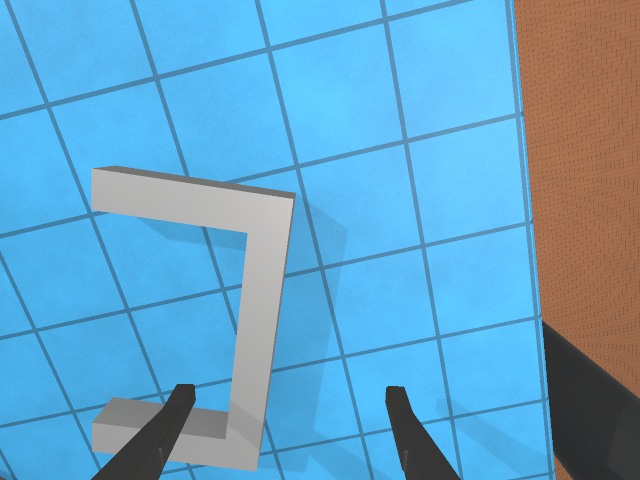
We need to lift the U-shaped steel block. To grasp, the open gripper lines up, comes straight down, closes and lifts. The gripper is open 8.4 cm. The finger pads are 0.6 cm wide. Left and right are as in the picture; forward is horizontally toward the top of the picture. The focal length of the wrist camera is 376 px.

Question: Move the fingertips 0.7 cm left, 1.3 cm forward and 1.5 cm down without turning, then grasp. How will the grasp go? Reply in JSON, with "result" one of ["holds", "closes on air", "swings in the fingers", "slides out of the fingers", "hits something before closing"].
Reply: {"result": "holds"}

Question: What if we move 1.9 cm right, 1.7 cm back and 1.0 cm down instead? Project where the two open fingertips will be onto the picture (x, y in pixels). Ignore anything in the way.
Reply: (244, 410) and (419, 411)

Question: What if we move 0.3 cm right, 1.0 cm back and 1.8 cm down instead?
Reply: (215, 386) and (384, 387)

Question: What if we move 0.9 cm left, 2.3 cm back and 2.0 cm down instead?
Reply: (194, 406) and (358, 408)

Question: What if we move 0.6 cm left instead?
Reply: (182, 392) and (372, 394)
